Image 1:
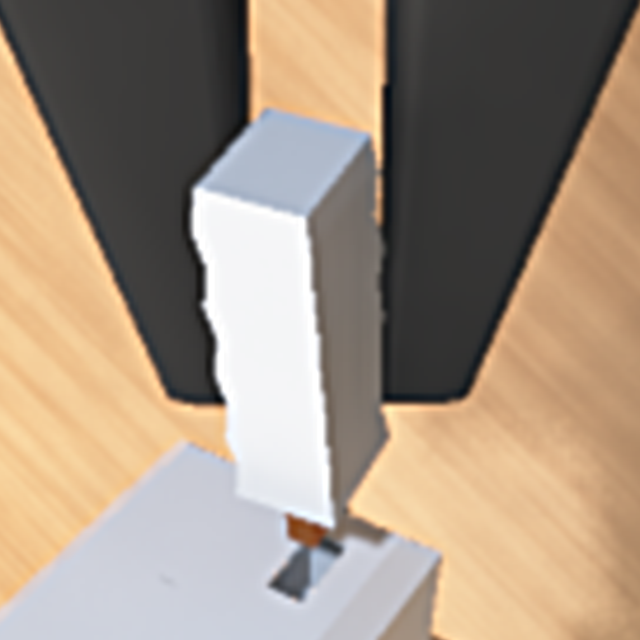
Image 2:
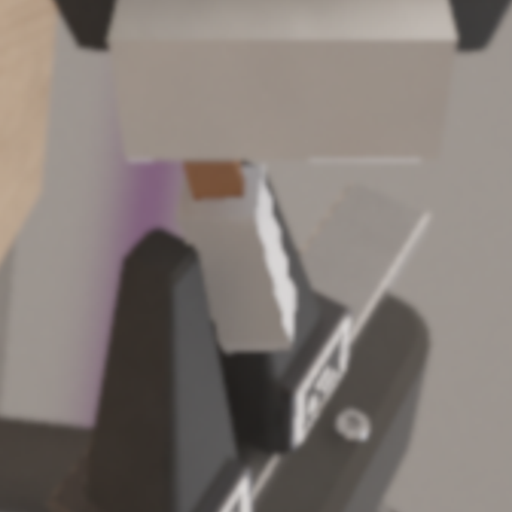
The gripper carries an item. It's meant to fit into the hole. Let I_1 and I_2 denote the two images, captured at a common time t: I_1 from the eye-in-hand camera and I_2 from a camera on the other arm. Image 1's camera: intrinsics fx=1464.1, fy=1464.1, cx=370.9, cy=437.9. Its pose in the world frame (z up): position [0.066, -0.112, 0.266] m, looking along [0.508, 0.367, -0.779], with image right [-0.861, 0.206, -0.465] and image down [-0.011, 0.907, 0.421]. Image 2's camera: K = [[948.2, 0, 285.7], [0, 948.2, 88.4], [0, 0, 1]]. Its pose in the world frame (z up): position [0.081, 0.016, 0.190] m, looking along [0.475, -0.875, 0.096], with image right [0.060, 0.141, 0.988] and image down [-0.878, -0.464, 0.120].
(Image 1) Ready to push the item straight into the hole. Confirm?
No. Swing the item's back end 6° to the right and 7° away from the viewer, pivoting on its tip. Roll it 4° clockwise, as seen from its back end. Move the item 0.7 mm to the left and 1.3 mm toward the viewer. Then guide it straight in.

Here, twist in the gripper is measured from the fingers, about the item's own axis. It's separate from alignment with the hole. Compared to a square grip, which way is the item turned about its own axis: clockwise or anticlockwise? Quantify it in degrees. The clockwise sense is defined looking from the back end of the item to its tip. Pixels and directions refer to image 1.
27° clockwise
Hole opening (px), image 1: x=307, y=565
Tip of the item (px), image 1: x=320, y=517
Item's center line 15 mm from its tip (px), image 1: x=304, y=359
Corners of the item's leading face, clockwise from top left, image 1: x=325, y=485, x=350, y=493, x=314, y=550, x=288, y=541
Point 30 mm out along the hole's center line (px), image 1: x=331, y=185
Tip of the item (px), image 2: x=209, y=156
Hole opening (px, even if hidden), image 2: x=222, y=131
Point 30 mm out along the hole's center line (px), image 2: x=231, y=320
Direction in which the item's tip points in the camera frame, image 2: [-0.16, -0.74, -0.65]
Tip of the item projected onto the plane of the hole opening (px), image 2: x=207, y=131
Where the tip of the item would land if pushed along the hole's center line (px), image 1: x=317, y=552
